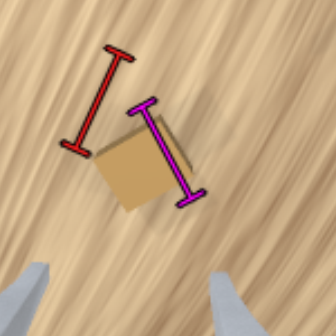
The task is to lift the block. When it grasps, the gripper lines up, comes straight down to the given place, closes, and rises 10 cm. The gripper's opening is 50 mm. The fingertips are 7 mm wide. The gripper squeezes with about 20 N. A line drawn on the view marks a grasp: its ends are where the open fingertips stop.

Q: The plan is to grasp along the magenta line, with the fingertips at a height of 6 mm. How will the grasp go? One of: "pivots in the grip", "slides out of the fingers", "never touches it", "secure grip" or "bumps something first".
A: secure grip
